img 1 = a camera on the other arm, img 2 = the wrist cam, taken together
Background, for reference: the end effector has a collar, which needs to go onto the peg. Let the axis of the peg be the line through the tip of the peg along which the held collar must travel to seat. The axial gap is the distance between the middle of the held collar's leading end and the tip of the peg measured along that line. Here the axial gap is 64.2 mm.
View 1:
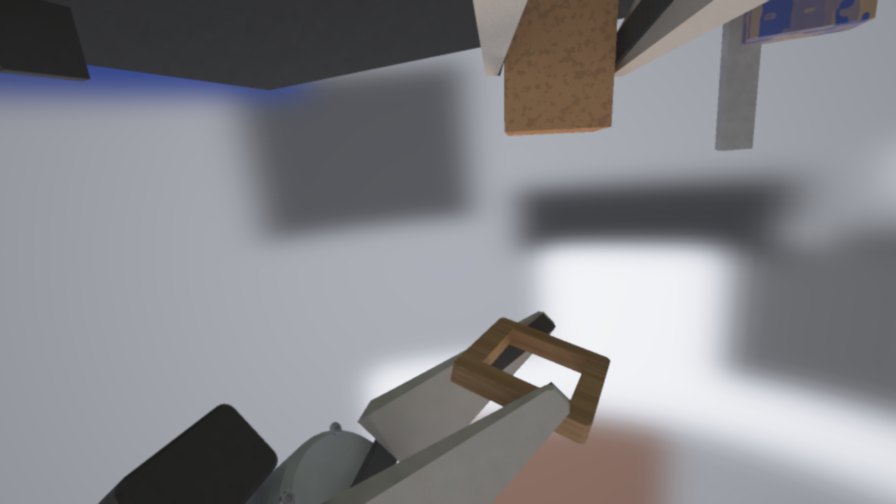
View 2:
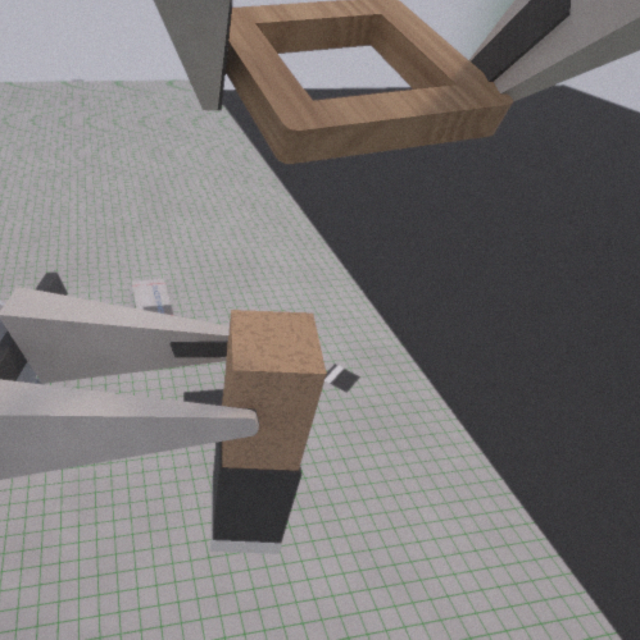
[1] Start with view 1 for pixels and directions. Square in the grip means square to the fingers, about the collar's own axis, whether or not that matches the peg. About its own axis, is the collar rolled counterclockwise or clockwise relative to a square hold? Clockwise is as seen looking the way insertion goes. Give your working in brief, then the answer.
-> Across its leading end, its midline runs from [479, 336] to [603, 387]
Square in the fingers, that would run from [474, 344] to [602, 376]
So it's rolled about 18° counterclockwise
Answer: counterclockwise

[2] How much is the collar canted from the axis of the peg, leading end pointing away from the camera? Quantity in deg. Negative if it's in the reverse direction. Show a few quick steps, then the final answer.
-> If it were straight, the collar would be seen about 119° from end-on
It's seen about 120° from end-on
Its tail end leans 120 - 119 = 1° away from the camera, so its leading end points toward the camera
Answer: -1

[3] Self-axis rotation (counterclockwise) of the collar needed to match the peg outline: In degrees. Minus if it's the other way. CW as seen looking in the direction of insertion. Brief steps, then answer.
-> Across its leading end, its midline runs from [479, 336] to [603, 387]
Matched to the peg, that would run from [474, 344] to [602, 376]
So it's rolled about 18° counterclockwise
Answer: -18

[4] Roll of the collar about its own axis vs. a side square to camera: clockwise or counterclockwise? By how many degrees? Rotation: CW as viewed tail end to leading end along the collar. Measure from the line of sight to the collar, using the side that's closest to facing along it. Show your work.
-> Across its leading end, its midline runs from [479, 336] to [603, 387]
Square to the camera, that would run from [476, 340] to [603, 382]
So it's rolled about 9° counterclockwise
Answer: counterclockwise, 9°

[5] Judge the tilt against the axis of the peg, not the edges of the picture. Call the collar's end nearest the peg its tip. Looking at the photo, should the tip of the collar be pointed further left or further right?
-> It should be pointed further left.

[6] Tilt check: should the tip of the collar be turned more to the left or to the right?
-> left

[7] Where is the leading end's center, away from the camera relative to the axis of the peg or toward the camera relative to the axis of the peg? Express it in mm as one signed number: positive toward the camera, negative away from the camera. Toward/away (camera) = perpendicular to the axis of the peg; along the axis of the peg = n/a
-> -2.6

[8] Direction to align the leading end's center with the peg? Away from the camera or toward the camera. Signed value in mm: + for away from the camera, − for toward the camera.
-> -2.6

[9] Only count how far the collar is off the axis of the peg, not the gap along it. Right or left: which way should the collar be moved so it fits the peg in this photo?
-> right

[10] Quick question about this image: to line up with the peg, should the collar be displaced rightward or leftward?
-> It should be displaced rightward.

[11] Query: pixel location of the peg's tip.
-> [552, 131]

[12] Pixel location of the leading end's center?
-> [537, 360]

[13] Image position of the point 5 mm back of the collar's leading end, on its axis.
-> [533, 374]

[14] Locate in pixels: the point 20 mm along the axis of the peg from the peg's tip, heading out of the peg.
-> [551, 212]

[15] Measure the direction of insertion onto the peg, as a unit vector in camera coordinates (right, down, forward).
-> [-0.04, -0.97, -0.24]

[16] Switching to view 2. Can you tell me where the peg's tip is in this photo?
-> [275, 339]

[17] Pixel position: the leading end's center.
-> [340, 85]

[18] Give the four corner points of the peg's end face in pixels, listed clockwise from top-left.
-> [230, 309], [313, 312], [326, 373], [233, 370]

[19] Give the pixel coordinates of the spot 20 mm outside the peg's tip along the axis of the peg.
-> [286, 278]

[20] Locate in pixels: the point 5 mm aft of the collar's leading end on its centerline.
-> [349, 57]

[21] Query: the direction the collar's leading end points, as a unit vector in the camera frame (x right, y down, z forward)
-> [-0.05, 0.59, 0.80]

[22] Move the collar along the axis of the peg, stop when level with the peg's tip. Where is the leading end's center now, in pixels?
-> [287, 347]

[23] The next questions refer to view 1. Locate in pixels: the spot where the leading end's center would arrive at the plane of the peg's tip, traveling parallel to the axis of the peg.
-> [540, 133]

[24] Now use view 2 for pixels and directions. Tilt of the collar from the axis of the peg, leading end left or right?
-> left

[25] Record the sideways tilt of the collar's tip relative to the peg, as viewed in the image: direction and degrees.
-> Left, 5°

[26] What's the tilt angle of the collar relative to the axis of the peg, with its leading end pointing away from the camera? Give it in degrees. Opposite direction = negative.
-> 11

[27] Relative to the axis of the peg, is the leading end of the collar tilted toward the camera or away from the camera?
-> away
